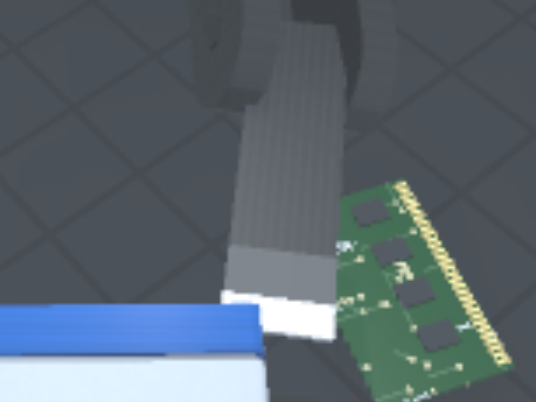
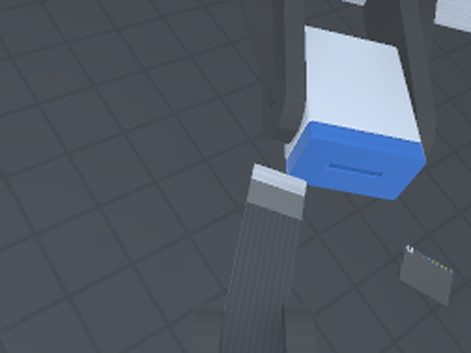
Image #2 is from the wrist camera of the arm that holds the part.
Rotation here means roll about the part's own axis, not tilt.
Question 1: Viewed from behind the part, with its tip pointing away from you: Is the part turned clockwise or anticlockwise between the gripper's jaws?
clockwise
